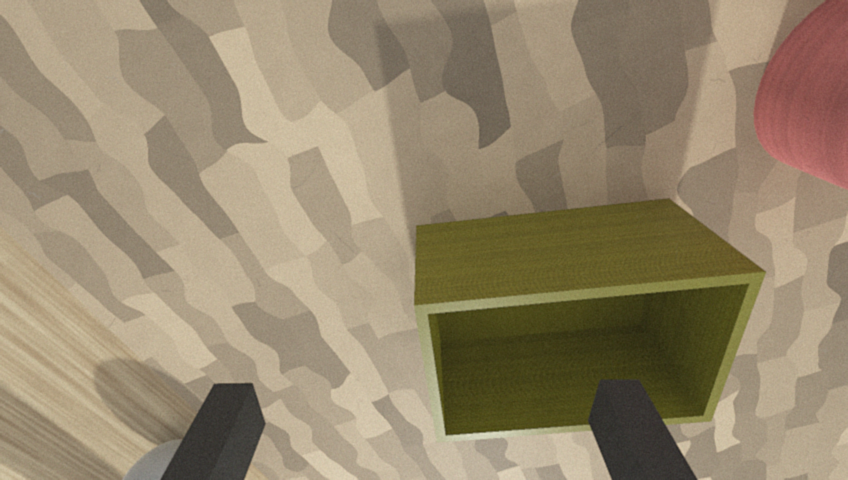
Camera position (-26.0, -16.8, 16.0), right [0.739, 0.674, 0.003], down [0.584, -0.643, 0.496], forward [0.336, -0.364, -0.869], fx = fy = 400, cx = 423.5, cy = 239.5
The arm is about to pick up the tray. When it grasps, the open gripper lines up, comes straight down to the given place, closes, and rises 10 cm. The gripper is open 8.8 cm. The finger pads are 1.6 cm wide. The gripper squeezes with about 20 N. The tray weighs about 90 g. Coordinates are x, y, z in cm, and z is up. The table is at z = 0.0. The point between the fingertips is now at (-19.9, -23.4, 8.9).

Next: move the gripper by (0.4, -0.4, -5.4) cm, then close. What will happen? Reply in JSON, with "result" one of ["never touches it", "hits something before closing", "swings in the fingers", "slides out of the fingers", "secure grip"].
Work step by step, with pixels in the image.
Open fingertips: (312, 294) and (538, 292)
Their height above the table: 3.5 cm
Way in: clear.
The fingers overlap it by 2.2 cm from their tips.
Width at the pads: 0.5 cm
Once gripped, the pads press on it head-on.
Weight: about 90 g
Center of mass: (551, 309), 6.0 cm horizontally from the middle of where it's gripped
The pads can hold that.
Answer: {"result": "secure grip"}

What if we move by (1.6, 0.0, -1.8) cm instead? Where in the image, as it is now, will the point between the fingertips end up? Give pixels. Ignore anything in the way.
(463, 375)

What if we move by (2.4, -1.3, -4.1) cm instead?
(449, 353)
